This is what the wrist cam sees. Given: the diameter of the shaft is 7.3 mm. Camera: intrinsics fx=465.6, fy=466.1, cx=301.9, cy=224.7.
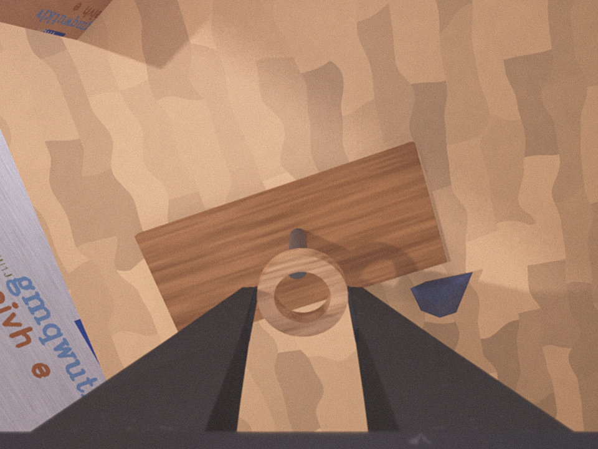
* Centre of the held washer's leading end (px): [302, 288]
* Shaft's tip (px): [296, 269]
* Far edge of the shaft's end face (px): [296, 278]
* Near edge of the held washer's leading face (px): [303, 247]
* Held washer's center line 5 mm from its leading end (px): [302, 295]
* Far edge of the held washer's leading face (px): [301, 326]
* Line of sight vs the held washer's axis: 27°
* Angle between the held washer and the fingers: 1°
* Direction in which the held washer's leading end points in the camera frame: [0.01, -0.34, 0.94]
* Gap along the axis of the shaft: 9.1 mm
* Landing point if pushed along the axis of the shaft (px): [302, 277]
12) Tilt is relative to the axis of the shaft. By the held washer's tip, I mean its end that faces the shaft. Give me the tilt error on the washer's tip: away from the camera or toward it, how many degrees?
Toward the camera, 4°
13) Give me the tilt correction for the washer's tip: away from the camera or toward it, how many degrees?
Away from the camera, 4°
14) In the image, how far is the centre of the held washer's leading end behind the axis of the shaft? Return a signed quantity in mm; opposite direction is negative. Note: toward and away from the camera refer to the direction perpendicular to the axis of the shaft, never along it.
+2.7
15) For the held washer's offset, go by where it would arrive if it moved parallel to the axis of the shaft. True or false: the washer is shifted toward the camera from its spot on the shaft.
False
